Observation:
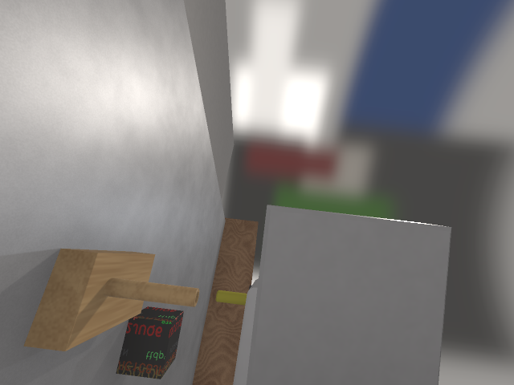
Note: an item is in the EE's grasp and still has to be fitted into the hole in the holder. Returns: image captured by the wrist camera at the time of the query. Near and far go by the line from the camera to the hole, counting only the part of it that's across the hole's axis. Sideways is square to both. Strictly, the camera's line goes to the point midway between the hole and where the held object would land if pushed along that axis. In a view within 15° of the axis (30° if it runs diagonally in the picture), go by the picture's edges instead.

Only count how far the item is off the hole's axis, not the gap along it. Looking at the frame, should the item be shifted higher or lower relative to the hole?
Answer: Lower
